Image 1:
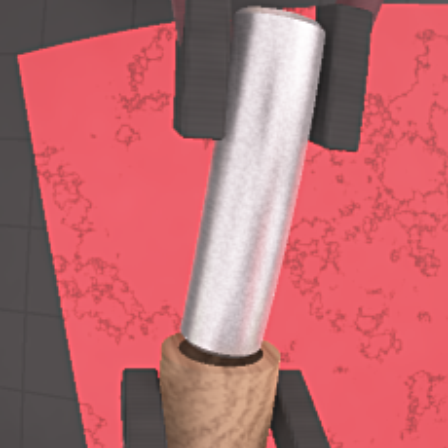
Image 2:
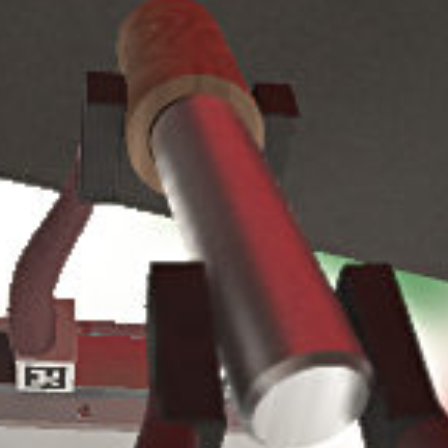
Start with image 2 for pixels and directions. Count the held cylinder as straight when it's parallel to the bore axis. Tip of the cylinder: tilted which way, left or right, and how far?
4° to the left

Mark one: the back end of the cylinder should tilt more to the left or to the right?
left

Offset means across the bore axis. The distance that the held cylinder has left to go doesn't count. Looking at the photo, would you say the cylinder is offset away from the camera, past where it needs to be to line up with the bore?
No

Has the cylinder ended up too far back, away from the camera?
No

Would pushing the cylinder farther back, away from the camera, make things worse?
No

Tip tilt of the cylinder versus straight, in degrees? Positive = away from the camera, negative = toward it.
-7°

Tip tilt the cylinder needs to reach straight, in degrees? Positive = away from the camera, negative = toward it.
+7°
